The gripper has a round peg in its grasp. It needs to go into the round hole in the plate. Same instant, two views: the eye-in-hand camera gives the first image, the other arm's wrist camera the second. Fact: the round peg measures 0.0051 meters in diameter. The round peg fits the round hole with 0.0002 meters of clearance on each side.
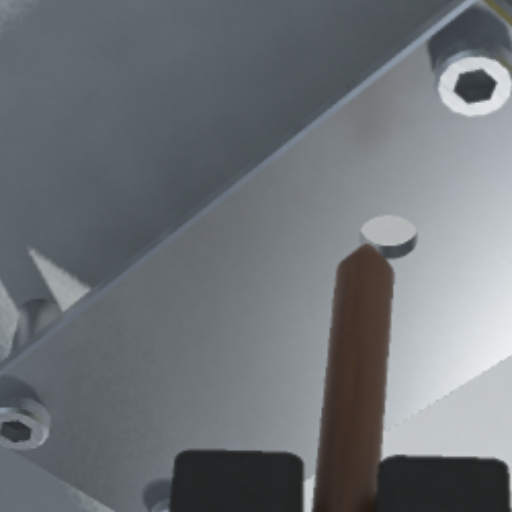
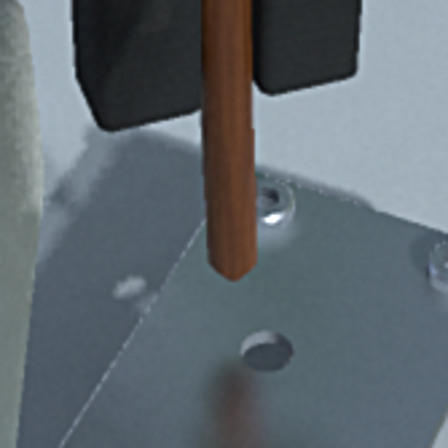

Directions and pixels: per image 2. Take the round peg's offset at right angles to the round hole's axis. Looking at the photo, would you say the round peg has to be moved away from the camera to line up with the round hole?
No
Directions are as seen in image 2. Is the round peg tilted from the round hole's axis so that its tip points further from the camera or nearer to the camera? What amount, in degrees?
1° further
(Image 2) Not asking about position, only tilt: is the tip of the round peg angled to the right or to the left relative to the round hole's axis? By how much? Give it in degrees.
1° right
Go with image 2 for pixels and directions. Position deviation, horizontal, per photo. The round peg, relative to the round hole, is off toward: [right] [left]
Left
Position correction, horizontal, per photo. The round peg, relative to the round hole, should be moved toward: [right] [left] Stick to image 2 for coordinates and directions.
Right
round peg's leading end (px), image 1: (367, 250)
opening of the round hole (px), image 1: (388, 237)
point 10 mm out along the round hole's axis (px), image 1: (385, 314)
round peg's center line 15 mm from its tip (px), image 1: (356, 377)
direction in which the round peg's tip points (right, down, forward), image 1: [0.10, -0.76, 0.64]
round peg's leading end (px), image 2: (233, 276)
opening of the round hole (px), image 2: (267, 351)
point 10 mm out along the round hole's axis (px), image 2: (267, 287)
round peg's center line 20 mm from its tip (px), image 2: (227, 139)
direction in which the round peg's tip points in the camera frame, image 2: [-0.02, 0.68, 0.73]
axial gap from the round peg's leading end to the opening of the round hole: 7.1 mm
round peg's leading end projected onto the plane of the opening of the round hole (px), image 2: (234, 321)
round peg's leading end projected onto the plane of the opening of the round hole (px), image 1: (369, 196)
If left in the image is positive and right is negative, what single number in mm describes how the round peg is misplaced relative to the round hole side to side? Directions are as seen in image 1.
+1.9 mm
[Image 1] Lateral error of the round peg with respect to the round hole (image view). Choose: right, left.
Left
